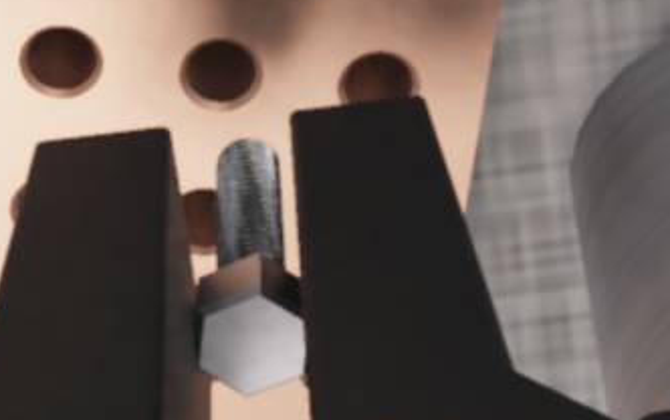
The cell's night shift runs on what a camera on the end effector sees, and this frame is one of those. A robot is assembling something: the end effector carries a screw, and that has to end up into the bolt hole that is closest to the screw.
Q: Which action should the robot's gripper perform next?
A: Shift the screw 1.9 mm left and 1.4 mm to the near side. Then guide it straight in.
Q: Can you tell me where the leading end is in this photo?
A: (247, 164)
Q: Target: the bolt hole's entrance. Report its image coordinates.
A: (220, 75)
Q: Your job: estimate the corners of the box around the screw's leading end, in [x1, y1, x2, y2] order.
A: [215, 136, 279, 192]
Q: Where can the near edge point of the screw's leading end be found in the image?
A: (247, 136)
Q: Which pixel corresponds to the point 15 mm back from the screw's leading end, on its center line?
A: (251, 272)
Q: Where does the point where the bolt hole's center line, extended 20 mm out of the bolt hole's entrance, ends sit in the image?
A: (222, 210)
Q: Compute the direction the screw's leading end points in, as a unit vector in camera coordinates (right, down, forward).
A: [-0.04, -0.43, 0.90]
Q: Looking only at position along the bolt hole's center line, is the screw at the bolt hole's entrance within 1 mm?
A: No
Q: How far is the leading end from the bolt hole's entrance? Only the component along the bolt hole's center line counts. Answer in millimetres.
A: 11.5 mm
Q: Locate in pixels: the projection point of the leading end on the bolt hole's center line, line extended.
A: (221, 149)
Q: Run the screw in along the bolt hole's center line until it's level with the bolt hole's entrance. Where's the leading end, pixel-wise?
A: (245, 89)
